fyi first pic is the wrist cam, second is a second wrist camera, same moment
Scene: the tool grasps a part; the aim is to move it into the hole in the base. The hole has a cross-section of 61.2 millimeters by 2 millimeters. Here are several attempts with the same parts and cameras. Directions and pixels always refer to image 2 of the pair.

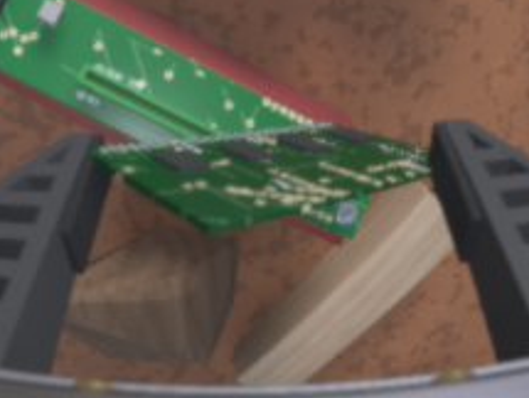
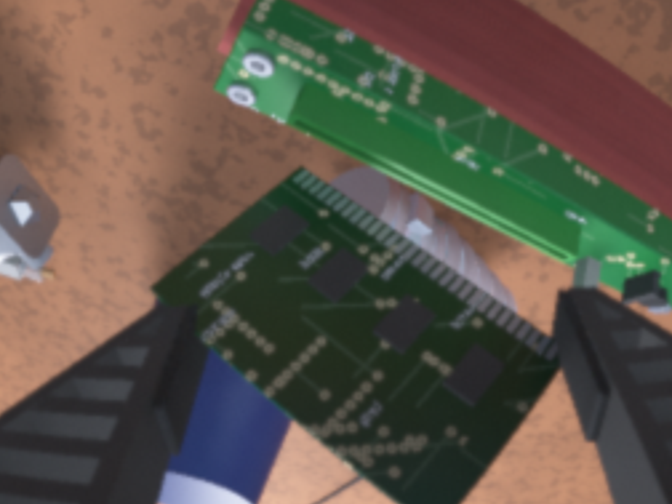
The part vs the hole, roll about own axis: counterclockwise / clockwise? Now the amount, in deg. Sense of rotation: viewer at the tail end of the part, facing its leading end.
28° counterclockwise
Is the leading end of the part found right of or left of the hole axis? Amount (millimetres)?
0.0 mm
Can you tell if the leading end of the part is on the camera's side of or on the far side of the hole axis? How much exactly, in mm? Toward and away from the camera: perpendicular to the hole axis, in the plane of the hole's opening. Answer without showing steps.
0.1 mm to the camera's side
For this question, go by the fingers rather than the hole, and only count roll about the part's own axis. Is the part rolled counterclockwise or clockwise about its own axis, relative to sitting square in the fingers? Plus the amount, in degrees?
8° clockwise
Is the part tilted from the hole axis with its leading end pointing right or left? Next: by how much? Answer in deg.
24° right
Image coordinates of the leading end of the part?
[428, 254]

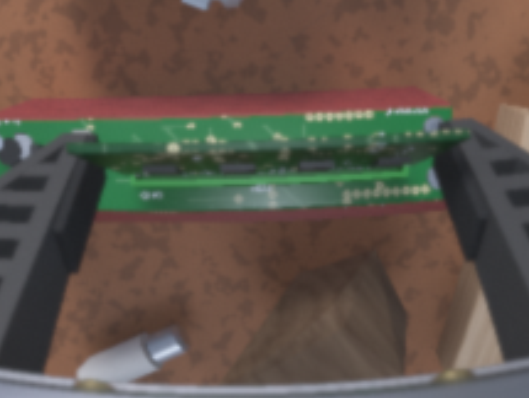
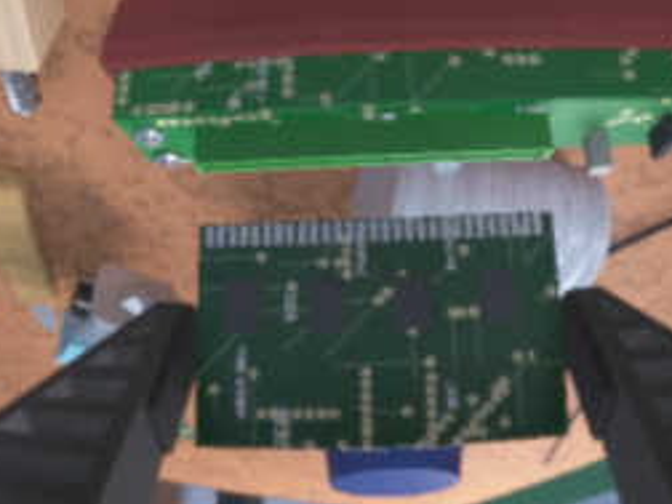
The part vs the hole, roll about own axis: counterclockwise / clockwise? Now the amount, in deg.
0°
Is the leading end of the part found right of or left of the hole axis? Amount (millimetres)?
0.0 mm
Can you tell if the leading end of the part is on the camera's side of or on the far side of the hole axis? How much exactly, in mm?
0.0 mm
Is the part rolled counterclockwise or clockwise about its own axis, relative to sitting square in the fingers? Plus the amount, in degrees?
0°
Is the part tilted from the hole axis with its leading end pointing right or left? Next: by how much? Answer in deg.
0°
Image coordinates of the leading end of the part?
[375, 219]

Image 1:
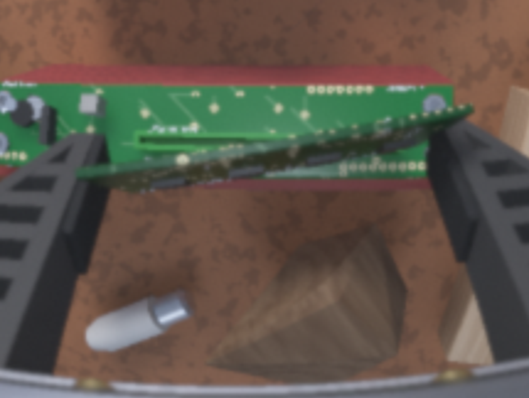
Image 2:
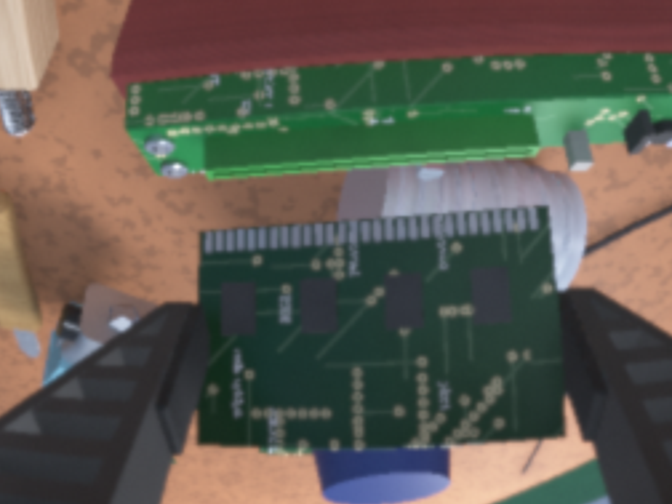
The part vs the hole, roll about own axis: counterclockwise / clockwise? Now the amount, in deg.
10° counterclockwise
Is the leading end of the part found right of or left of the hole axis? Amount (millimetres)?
2.2 mm left
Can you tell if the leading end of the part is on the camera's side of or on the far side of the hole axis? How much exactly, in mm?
7.0 mm to the camera's side
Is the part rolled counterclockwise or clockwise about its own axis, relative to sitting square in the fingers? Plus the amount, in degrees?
7° counterclockwise
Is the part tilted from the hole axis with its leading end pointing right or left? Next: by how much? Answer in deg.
3° right
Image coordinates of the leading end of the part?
[368, 219]

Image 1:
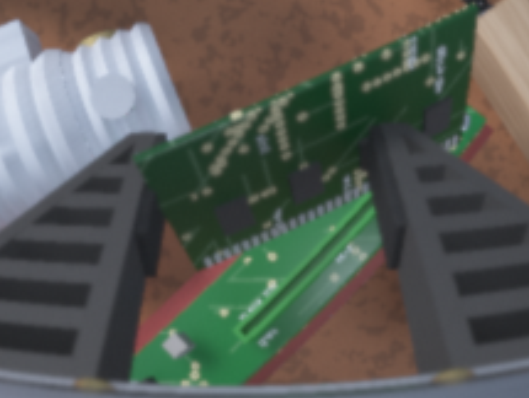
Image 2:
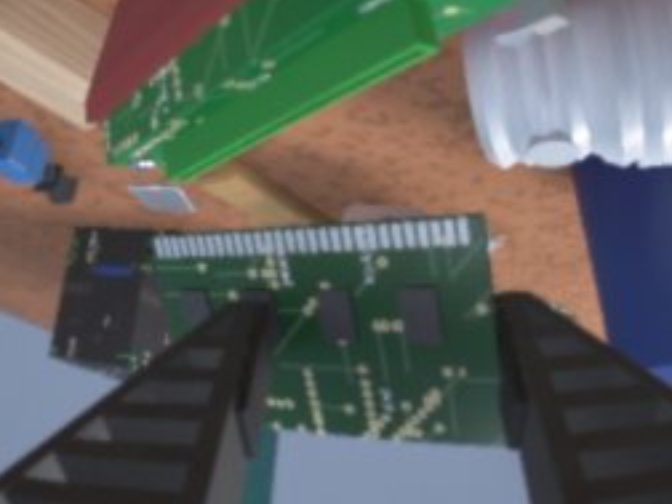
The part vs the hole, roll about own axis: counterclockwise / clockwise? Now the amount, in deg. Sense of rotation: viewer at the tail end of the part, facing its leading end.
18° clockwise
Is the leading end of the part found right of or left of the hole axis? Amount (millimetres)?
0.4 mm right
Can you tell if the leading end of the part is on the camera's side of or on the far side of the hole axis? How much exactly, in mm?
4.4 mm to the far side
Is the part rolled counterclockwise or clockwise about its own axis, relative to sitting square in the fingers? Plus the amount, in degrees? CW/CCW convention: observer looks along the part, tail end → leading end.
23° counterclockwise
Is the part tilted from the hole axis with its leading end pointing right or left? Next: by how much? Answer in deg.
2° left
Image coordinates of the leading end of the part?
[292, 226]

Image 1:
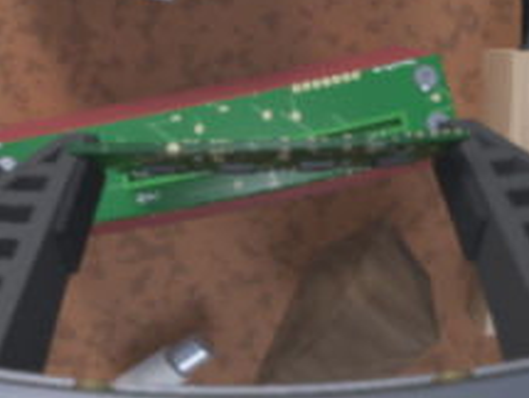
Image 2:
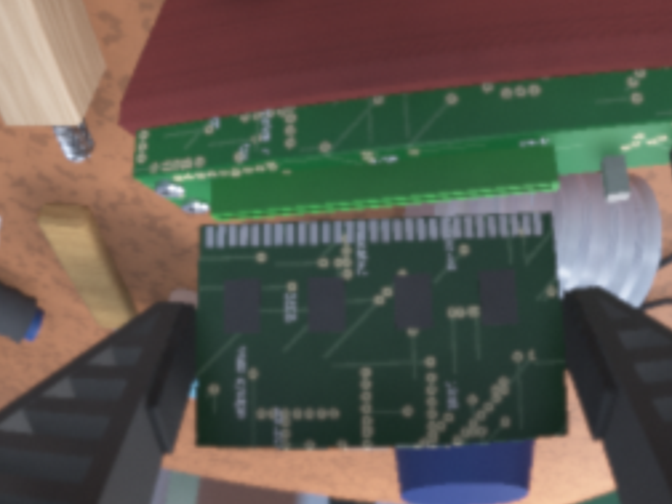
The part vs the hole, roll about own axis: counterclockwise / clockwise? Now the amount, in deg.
10° clockwise
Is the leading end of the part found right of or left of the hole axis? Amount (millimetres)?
0.6 mm left
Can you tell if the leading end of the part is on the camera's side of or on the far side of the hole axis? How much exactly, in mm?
4.2 mm to the camera's side
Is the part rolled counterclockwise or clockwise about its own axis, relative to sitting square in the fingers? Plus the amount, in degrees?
0°
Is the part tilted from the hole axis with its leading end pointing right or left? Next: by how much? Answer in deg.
0°
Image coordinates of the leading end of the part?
[375, 219]
